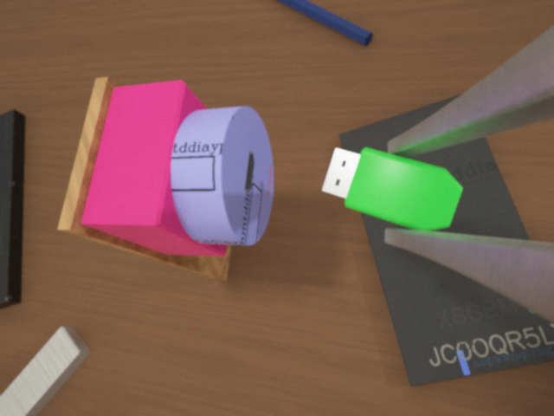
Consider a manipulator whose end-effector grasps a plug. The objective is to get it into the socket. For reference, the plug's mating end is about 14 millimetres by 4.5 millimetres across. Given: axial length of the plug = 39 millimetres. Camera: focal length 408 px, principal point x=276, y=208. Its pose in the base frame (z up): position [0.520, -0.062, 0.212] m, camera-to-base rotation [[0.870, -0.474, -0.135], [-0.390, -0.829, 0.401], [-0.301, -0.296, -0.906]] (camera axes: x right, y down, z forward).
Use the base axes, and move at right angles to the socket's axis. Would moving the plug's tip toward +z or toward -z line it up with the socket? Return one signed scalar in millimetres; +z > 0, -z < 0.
-0.1

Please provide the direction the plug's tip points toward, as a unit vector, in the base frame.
[-0.66, 0.75, 0.00]

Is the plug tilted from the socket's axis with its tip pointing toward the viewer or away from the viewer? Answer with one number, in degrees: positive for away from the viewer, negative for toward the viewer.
7

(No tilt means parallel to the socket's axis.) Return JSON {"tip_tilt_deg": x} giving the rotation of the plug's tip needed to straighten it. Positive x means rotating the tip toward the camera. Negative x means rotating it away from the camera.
{"tip_tilt_deg": 7}

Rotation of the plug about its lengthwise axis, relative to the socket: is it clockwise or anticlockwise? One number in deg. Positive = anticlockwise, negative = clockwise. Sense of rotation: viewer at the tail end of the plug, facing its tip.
16

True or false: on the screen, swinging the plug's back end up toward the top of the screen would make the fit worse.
False

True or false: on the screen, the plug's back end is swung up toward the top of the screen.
False

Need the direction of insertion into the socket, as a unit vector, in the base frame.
[-0.87, 0.50, 0.00]
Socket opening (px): x=250, y=172
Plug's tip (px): x=330, y=170
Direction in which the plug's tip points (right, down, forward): [-0.87, -0.31, 0.39]
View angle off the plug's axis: 73°

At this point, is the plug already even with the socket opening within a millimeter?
No
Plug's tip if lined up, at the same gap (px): x=330, y=170
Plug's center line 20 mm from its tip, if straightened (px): x=394, y=168
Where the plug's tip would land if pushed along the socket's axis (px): x=250, y=172
